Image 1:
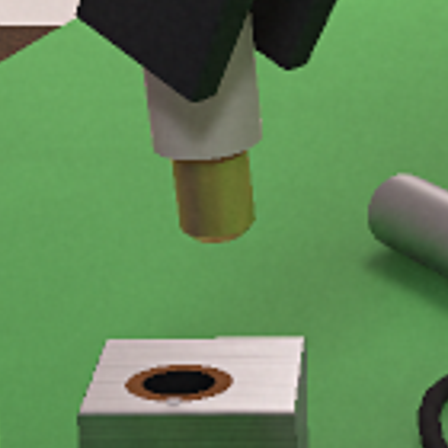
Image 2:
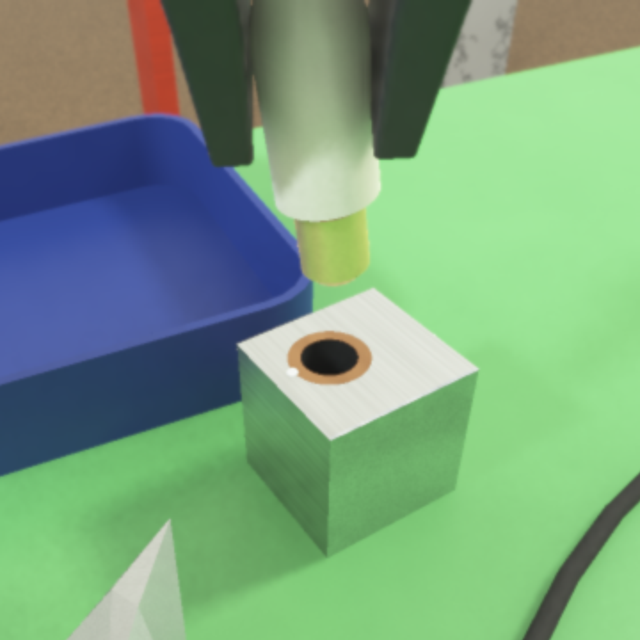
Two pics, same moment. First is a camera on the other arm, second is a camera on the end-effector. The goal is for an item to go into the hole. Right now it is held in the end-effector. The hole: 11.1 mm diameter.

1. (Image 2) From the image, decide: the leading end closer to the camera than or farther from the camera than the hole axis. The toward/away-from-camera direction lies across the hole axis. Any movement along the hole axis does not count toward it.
closer

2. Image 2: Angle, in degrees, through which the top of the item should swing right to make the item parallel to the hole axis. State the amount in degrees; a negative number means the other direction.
7.1

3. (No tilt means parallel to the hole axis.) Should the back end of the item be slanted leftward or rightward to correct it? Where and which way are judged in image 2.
It should be slanted rightward.
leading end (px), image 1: (218, 232)
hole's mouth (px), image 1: (179, 383)
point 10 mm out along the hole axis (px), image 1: (176, 319)
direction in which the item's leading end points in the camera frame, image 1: [0.13, 0.88, 0.45]
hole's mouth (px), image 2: (329, 357)
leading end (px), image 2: (336, 272)
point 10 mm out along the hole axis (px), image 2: (330, 314)
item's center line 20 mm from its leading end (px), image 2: (322, 154)
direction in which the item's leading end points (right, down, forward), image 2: [0.19, 0.70, 0.69]
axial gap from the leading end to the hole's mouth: 2.4 cm
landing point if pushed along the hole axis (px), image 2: (333, 385)
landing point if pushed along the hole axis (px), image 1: (224, 392)
